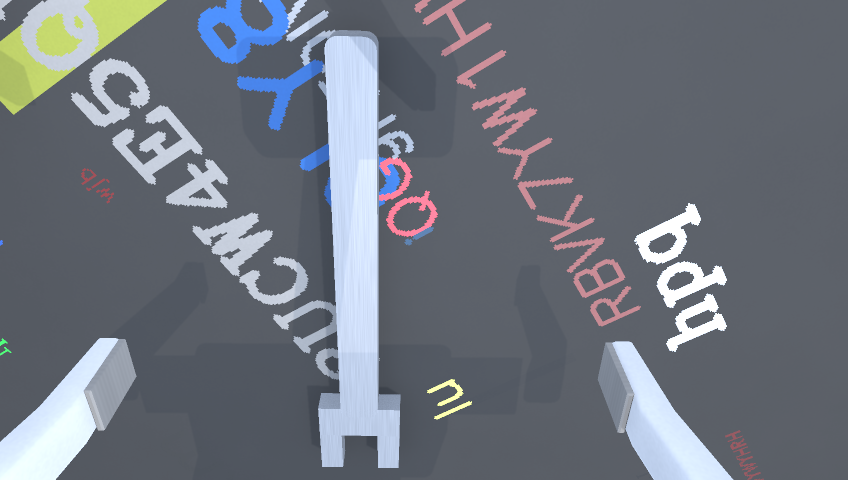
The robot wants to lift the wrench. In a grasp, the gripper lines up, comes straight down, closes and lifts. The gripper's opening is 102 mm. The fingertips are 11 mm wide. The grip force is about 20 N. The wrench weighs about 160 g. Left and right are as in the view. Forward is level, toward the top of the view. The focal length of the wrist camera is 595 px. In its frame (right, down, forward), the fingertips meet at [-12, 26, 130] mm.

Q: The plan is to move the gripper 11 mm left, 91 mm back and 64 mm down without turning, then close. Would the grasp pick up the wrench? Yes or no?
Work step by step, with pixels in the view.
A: Open fingertips: [229, 428] and [493, 429]
Their height above the table: 5 mm
Way in: clear.
The fingers overlap it by 3 mm from their tips.
Width at the pads: 30 mm
Once gripped, the pads press on it head-on.
Weight: about 160 g
Center of mass: [357, 308], 56 mm horizontally from the middle of where it's gripped
The pads can hold that.
Answer: Yes

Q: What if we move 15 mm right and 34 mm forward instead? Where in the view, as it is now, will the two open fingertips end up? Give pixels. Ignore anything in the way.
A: [168, 217] and [706, 222]

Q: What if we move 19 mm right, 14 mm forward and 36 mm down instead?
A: [250, 221] and [643, 225]

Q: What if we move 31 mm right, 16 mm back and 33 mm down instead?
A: [306, 321] and [671, 324]

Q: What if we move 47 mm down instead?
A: [200, 247] and [557, 250]
